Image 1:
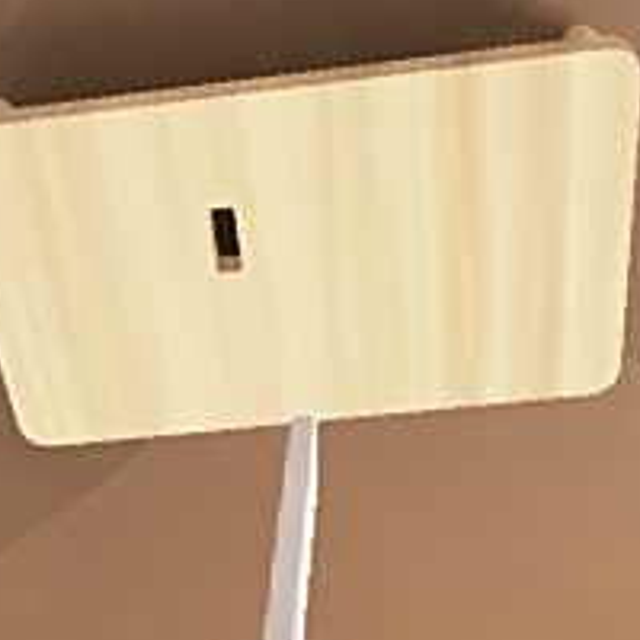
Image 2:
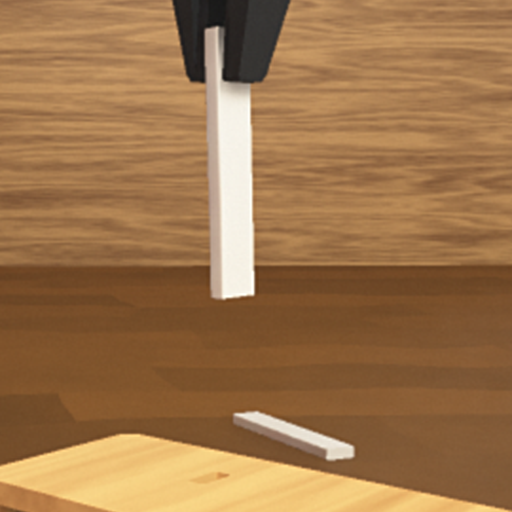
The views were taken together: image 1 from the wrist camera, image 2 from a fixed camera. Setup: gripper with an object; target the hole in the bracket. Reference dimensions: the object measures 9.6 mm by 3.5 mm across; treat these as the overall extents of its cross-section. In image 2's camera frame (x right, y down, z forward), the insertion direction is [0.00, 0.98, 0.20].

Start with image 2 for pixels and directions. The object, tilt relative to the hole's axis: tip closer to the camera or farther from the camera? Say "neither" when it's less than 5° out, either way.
neither
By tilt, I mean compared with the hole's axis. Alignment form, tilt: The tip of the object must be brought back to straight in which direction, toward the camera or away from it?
The tip must be brought back 2° away from the camera.
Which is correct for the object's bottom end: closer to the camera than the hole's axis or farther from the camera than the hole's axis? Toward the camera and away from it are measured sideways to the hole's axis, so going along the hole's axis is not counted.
closer
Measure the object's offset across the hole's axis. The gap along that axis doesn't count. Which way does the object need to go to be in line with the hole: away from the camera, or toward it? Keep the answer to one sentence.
It needs to go away from the camera.
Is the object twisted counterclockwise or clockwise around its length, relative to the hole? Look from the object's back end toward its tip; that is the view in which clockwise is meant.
clockwise
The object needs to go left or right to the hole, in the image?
Left
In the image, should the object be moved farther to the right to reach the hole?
No
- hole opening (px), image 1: x=225, y=240
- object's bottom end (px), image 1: x=304, y=447
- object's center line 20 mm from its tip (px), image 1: x=293, y=545
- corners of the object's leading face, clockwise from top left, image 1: x=290, y=416, x=317, y=416, x=317, y=476, x=291, y=476
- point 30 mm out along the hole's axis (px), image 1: x=215, y=345
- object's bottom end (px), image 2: x=232, y=296
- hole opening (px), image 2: x=209, y=477
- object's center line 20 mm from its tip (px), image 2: x=230, y=193
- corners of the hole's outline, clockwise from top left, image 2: x=187, y=480, x=215, y=471, x=231, y=475, x=203, y=484
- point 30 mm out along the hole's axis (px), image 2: x=213, y=341
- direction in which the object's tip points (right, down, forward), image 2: [0.05, 0.99, 0.16]
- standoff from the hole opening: 41.3 mm
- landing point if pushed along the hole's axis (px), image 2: x=225, y=496
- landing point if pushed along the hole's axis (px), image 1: x=303, y=291
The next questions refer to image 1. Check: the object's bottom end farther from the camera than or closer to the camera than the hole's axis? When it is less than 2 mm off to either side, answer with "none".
farther
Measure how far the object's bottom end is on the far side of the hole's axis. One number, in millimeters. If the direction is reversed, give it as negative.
7.9
